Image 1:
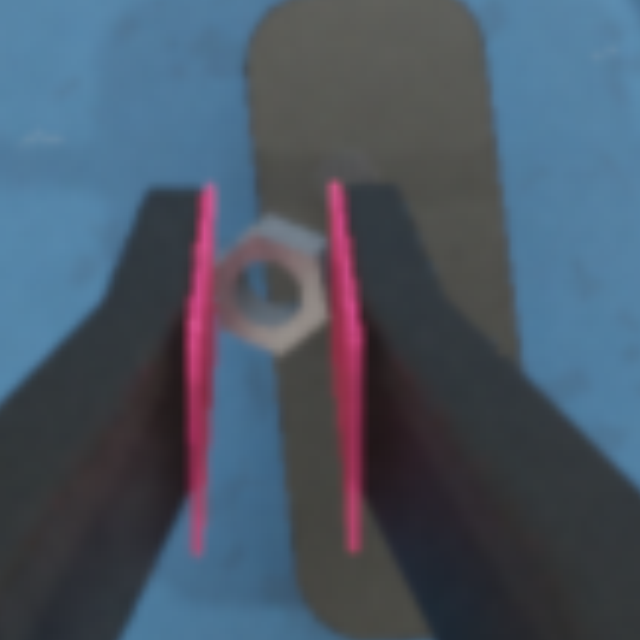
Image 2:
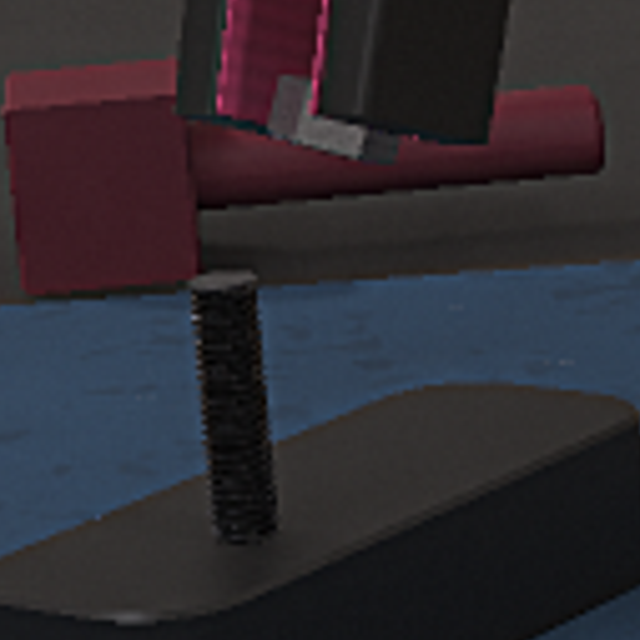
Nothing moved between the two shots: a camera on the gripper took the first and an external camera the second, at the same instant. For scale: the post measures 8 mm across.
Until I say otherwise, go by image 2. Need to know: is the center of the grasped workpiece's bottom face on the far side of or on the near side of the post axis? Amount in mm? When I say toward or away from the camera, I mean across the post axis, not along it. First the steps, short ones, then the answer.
Lower end at [329, 149], post at [222, 279]
Gap along the axis ≈ 13.3 mm
Pushed straight on, it lands at [339, 263]
Its miss has a component of 5.1 px to the far side
Scale that way ≈ 2.05 px/mm
Offset = 5.1 / 2.05 = 2.5 mm
Answer: 2.5 mm to the far side
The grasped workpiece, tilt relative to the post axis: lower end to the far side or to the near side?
near side
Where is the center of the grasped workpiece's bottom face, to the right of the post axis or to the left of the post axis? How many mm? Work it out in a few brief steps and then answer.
Lower end at [329, 149], post at [222, 279]
Gap along the axis ≈ 13.3 mm
Pushed straight on, it lands at [339, 263]
Its miss has a component of 118.5 px right
Scale that way ≈ 8.96 px/mm
Offset = 118.5 / 8.96 = 13.2 mm
Answer: 13.2 mm right
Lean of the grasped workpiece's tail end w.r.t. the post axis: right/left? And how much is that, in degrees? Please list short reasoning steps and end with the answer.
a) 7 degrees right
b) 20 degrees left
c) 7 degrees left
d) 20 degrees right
Lower end at [329, 149]
10 mm back along its center line: [352, 63]
If it were straight, that would be at [321, 62]
The difference has a component of 30.3 px right
At about 9.01 px/mm, that's 30.3 / 9.01 = 3.4 mm
Its tail end leans asin(3.4 / 10) = 20° that way, so its lower end points left
Answer: d
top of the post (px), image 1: [346, 181]
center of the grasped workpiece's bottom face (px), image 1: [280, 272]
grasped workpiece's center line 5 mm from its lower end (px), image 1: [271, 288]
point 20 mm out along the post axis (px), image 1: [342, 176]
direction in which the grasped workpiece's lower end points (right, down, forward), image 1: [0.21, -0.24, 0.95]
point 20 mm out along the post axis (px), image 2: [205, 105]
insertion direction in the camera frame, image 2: [0.10, 0.98, 0.20]
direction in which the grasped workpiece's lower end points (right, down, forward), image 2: [-0.25, 0.97, 0.08]
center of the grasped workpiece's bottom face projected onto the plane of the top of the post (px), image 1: [287, 269]
